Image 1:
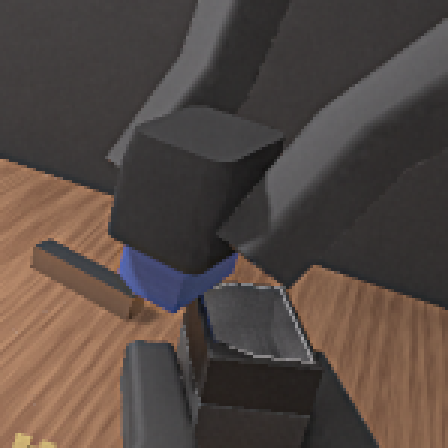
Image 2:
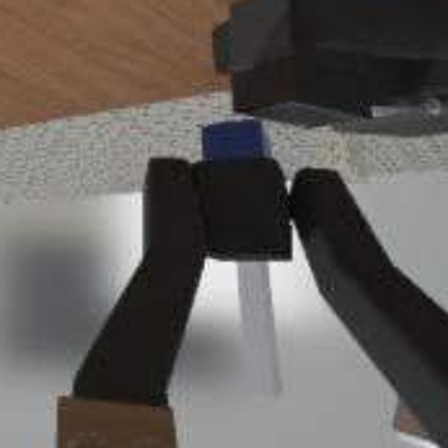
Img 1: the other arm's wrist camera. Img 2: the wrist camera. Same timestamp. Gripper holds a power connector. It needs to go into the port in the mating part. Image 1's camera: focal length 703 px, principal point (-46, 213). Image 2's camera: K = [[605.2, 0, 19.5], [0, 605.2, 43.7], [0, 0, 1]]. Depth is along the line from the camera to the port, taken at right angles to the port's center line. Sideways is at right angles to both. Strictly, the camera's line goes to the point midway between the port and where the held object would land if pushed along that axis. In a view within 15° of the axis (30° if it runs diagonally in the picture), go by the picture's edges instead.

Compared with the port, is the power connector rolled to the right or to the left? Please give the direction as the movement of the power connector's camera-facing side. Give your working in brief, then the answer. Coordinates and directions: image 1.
Across its leading end, its midline runs from (140, 260) to (204, 293)
Matched to the port, that would run from (134, 270) to (208, 282)
So it's rolled about 37° to the left
=> Left
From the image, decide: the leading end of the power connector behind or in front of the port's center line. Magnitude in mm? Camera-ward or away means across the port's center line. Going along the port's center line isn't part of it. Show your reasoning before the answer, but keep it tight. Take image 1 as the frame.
Image 1: leading end at (171, 276), port at (250, 318)
Image 2: leading end at (235, 131), port at (301, 116)
Let g be the gap along the axis, d the offset away from image 1's camera, and s the offset to the right in image 1
s ≈ -14.7 mm
In image 1 it looks 3.8 mm out along the axis: 0.85 g + 0.53 d + 0.03 s = 3.8
In image 2 it looks 3.5 mm out along the axis: 0.98 g - 0.2 d - 0.09 s = 3.5
Solving: g = 2.9 mm, d = 3.3 mm
=> Behind, 3.3 mm
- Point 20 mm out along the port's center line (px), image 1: (274, 218)
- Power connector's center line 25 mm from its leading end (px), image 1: (204, 154)
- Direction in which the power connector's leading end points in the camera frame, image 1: [-0.08, 0.88, 0.47]
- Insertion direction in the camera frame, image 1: [-0.01, 0.89, 0.45]
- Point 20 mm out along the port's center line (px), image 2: (307, 205)
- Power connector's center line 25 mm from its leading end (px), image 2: (245, 239)
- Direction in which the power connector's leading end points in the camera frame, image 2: [0.04, -0.92, 0.38]
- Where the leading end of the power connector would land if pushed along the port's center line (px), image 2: (234, 119)
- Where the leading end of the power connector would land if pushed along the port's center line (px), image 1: (169, 289)
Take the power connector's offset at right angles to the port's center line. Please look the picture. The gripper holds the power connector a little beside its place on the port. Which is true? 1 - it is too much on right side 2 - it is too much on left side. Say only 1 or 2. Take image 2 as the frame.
2
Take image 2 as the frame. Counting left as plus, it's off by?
14.7 mm
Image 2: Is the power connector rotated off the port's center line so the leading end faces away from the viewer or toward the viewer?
Away
